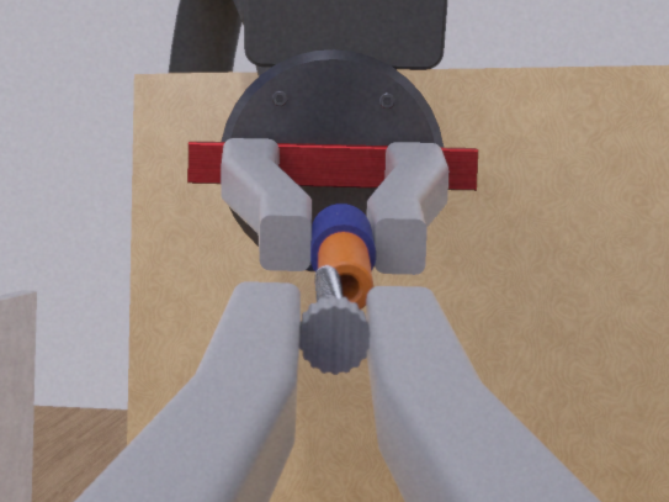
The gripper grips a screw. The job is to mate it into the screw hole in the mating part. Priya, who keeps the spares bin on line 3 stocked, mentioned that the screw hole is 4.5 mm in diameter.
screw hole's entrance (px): (346, 288)
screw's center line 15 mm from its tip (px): (331, 311)
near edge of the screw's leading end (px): (326, 265)
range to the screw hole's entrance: 14.3 cm
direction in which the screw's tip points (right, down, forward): [0.01, -0.17, 0.99]
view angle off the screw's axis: 19°
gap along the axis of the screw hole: 2.4 mm
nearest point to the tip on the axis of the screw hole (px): (346, 293)
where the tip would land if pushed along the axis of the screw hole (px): (326, 271)
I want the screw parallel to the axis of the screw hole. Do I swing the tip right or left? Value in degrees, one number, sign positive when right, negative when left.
2
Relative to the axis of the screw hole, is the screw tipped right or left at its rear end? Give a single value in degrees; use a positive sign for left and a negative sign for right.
-2
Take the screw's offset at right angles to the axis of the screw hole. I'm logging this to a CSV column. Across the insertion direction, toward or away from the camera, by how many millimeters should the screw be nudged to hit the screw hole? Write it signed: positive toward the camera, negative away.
-3.0
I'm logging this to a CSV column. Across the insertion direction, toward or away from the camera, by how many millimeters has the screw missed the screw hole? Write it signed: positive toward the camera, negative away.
3.0
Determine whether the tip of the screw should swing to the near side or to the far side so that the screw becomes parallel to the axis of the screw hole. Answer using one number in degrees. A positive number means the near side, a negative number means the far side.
1
